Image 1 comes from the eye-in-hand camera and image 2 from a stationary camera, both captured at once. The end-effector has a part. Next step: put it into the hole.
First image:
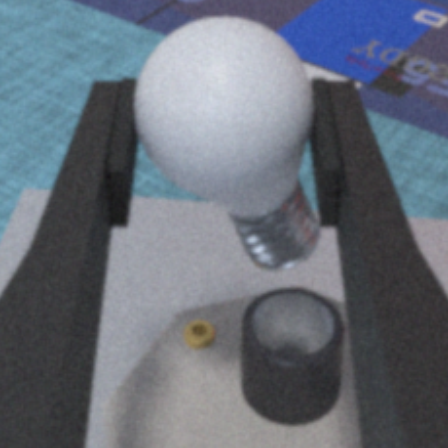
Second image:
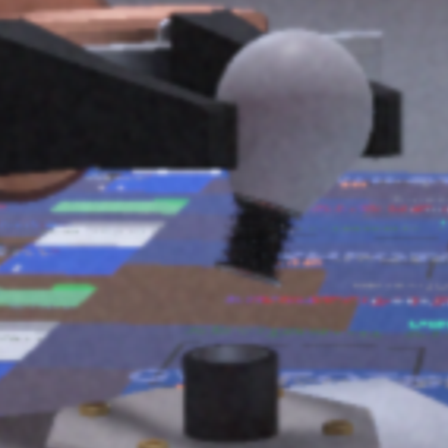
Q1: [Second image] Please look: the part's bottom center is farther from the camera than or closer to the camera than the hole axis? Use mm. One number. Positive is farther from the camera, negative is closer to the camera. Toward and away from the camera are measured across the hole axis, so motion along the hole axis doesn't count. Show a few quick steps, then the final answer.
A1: The second image: bottom at (247, 277), hole at (230, 353)
The first image: bottom at (284, 243), hole at (292, 323)
Let g be the gap along the axis, d the offset away from the second image's camera, and s the offset to the right in the second image
s ≈ 2.9 mm
In the second image it looks 12.1 mm out along the axis: 0.98 g + 0.2 d = 12.1
In the first image it looks 11.3 mm out along the axis: 0.7 g - 0.66 d + 0.28 s = 11.3
Solving: g = 12.8 mm, d = -2.3 mm
=> -2.3

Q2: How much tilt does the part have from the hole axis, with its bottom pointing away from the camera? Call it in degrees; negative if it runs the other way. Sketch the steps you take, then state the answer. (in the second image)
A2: If it were straight, the part would be seen about 80° from end-on
It's seen about 91° from end-on
Its rear end leans 91 - 80 = 11° farther from the camera, so its bottom points closer to the camera
=> -11
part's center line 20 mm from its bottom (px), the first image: (240, 143)
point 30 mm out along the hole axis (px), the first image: (299, 165)
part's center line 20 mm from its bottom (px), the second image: (282, 154)
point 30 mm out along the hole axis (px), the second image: (228, 166)
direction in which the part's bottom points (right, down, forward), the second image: [-0.28, 0.95, 0.15]
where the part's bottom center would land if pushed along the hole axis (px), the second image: (248, 356)
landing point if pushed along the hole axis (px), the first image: (282, 306)
